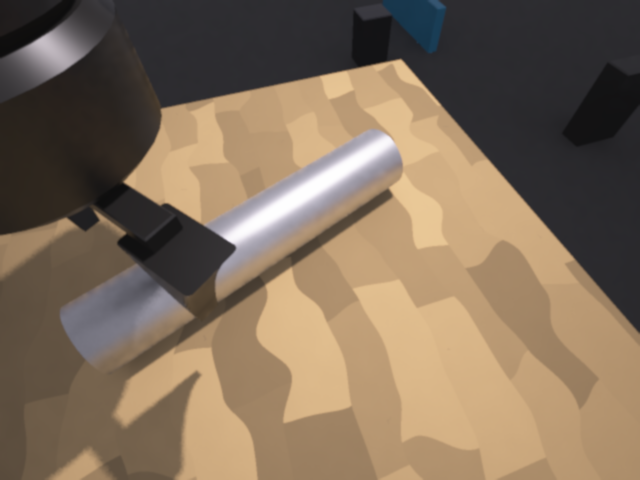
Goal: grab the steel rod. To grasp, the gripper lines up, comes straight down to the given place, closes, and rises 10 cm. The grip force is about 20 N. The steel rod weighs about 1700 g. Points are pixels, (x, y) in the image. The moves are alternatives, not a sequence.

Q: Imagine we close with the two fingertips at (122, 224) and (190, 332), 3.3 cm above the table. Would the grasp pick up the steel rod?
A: No.

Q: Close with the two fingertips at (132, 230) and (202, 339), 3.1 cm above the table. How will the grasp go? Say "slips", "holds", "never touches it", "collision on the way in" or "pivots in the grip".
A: slips
